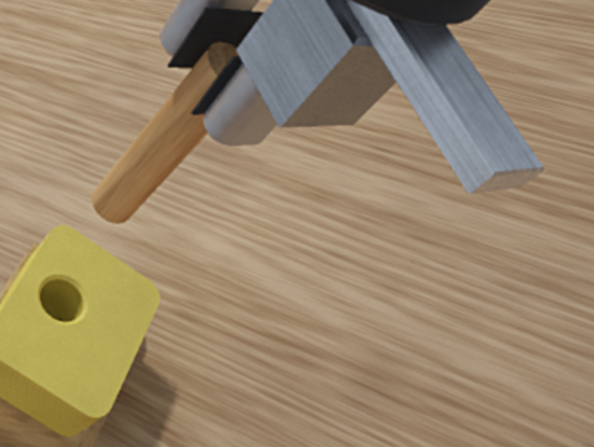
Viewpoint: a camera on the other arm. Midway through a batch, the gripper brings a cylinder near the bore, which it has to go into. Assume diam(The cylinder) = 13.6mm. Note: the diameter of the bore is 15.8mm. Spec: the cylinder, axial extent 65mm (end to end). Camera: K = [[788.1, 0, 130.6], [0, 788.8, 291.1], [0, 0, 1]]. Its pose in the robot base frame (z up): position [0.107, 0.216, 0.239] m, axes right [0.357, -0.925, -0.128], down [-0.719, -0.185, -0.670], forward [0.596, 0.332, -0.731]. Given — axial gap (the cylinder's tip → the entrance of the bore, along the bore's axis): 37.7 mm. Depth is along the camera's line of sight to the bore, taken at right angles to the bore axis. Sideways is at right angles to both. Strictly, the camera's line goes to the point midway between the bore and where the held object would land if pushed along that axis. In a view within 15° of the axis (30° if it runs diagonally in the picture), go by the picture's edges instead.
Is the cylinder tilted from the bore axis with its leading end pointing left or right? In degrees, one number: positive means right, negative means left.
0

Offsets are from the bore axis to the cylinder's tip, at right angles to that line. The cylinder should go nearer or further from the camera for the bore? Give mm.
Nearer, 11.8 mm.

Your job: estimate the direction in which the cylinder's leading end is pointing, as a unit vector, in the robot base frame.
[0.00, 0.61, -0.80]

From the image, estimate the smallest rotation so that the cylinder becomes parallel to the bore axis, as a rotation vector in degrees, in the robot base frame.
[0, 0, 0]

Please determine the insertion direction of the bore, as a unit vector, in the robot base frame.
[0.00, 0.61, -0.80]
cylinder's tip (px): [112, 204]
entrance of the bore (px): [63, 298]
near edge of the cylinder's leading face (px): [100, 216]
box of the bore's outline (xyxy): [41, 277, 85, 320]
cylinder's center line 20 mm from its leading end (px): [143, 168]
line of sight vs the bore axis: 35°
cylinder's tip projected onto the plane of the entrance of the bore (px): [63, 260]
